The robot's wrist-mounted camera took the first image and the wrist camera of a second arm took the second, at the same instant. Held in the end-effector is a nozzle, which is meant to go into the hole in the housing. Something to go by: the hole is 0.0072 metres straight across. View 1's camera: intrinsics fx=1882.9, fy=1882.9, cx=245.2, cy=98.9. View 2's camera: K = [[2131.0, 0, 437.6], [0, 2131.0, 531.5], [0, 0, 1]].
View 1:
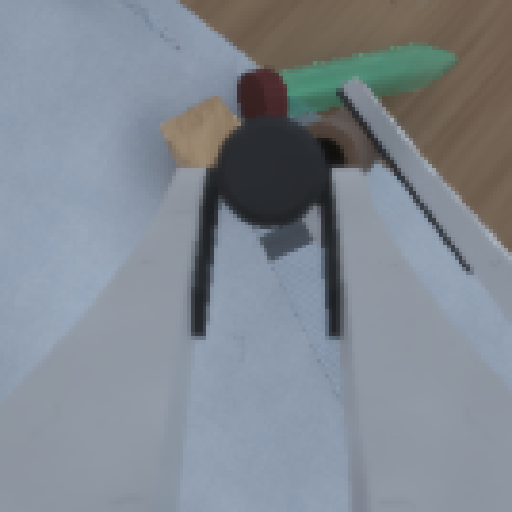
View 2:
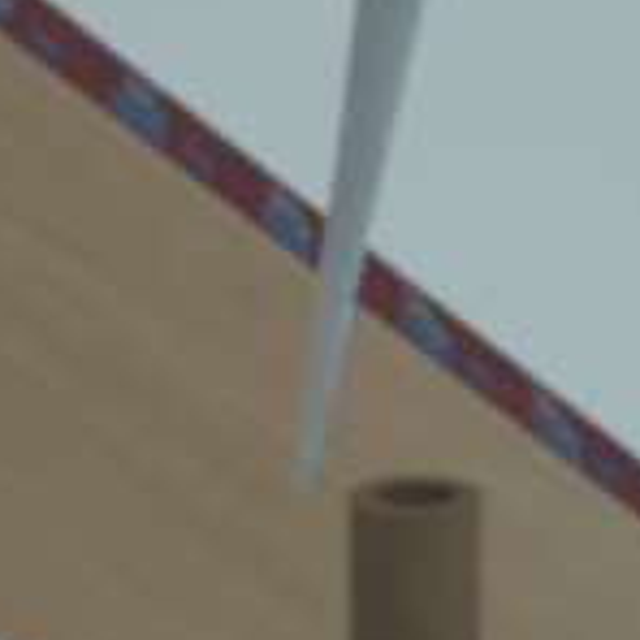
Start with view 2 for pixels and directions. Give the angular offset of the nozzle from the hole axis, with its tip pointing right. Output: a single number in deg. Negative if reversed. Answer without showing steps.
-11.1

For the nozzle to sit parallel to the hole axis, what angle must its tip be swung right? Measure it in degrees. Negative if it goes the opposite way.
11.1

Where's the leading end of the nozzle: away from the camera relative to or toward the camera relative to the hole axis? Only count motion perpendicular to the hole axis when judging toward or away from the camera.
Away
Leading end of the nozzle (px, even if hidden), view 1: (264, 194)
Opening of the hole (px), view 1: (320, 161)
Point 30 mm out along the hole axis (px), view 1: (292, 179)
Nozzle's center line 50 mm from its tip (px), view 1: (266, 186)
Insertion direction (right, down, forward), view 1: [0.16, -0.05, 0.99]
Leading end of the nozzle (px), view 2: (299, 488)
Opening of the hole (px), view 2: (414, 494)
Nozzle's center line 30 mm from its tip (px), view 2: (366, 127)
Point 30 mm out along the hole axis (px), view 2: (414, 124)
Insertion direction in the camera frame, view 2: [0.00, 0.95, 0.31]
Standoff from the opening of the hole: 0 mm
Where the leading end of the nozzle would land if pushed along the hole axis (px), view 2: (299, 491)
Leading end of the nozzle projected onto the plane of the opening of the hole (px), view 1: (264, 194)
